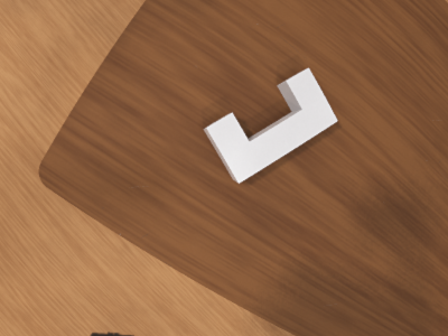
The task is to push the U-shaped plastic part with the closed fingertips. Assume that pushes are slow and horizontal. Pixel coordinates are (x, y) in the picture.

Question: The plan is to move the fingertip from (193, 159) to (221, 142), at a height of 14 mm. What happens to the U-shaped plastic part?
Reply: It slides along with almost no turn.
